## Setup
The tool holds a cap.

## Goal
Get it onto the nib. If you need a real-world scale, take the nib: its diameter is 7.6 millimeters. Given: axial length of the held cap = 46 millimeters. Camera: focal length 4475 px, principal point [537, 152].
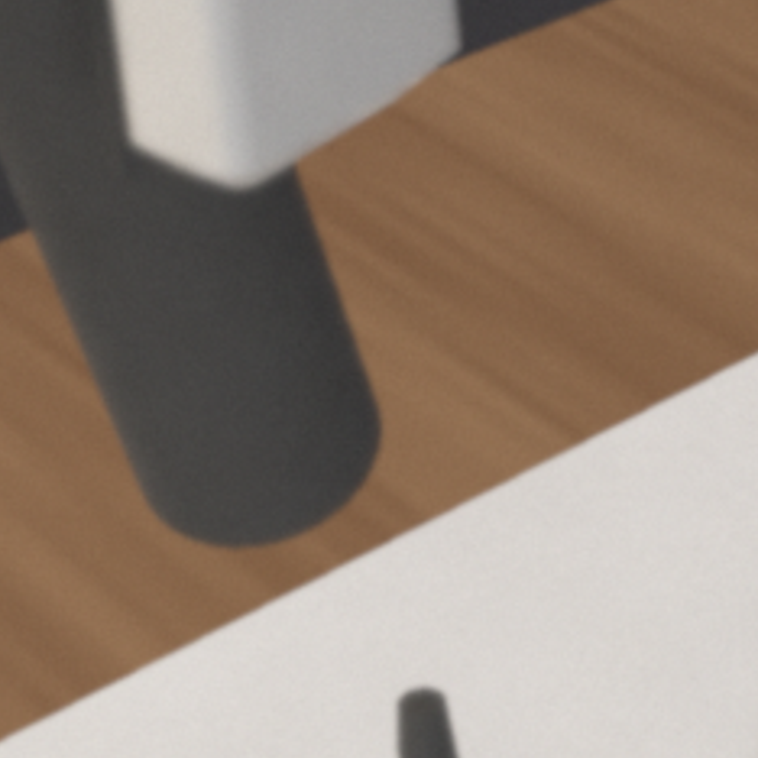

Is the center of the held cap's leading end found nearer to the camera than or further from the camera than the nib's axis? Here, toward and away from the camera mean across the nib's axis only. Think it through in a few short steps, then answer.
Leading end at [260, 448], nib at [421, 701]
Gap along the axis ≈ 9.0 mm
Pushed straight on, it lands at [280, 606]
Its miss has a component of 112.5 px further from the camera
Scale that way ≈ 12.2 px/mm
Offset = 112.5 / 12.2 = 9.2 mm
Answer: further

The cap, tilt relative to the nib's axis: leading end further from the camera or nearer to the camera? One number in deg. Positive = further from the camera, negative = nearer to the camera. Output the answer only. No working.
19

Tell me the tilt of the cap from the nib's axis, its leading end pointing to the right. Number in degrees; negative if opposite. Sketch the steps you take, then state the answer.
Leading end at [260, 448]
10 mm back along its center line: [210, 318]
If it were straight, that would be at [236, 266]
The difference has a component of 31.6 px to the left
At about 21.94 px/mm, that's 31.6 / 21.94 = 1.4 mm
Its tail end leans asin(1.4 / 10) = 8° that way, so its leading end points to the right
Answer: 8

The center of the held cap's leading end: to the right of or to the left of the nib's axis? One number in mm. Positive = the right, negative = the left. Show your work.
Leading end at [260, 448], nib at [421, 701]
Gap along the axis ≈ 9.0 mm
Pushed straight on, it lands at [280, 606]
Its miss has a component of 128.4 px to the left
Scale that way ≈ 21.24 px/mm
Offset = 128.4 / 21.24 = 6.0 mm
Answer: -6.0
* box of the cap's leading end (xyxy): [138, 349, 383, 551]
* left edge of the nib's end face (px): [397, 705]
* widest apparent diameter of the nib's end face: 49 px
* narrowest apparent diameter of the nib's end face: 29 px
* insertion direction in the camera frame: [0.08, 0.87, 0.48]
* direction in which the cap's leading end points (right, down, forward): [0.18, 0.64, 0.74]
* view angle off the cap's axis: 40°
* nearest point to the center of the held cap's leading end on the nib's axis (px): [403, 540]
